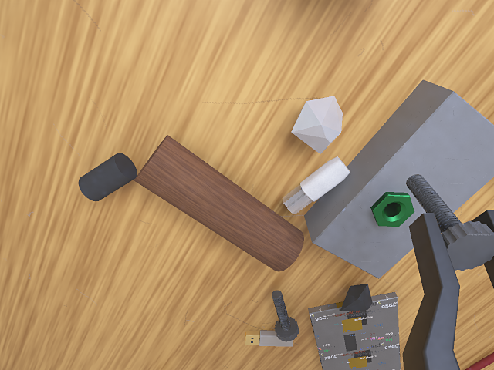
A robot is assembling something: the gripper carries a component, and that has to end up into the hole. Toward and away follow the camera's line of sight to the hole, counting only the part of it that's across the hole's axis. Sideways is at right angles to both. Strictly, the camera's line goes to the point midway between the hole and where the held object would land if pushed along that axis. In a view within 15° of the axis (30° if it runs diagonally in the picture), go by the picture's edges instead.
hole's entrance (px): (394, 211)
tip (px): (414, 180)
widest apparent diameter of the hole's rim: 18 px
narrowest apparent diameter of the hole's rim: 13 px
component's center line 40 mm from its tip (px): (464, 244)
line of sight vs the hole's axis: 41 deg
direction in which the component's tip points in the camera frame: [-0.02, -0.57, 0.82]
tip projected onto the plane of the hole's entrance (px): (396, 163)
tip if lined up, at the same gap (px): (410, 233)
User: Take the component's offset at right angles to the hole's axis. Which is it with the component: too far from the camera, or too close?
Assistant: Too close to the camera, 24.8 mm.
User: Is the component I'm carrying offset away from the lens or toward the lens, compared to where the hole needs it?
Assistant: It's offset toward the lens.
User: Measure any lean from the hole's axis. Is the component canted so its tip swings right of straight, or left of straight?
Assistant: Right
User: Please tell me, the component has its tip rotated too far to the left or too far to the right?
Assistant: Too far to the right.
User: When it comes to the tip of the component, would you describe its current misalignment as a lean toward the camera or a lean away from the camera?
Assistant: Toward
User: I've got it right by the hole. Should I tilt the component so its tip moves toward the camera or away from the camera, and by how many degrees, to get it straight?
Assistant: Tip away from the camera, 5°
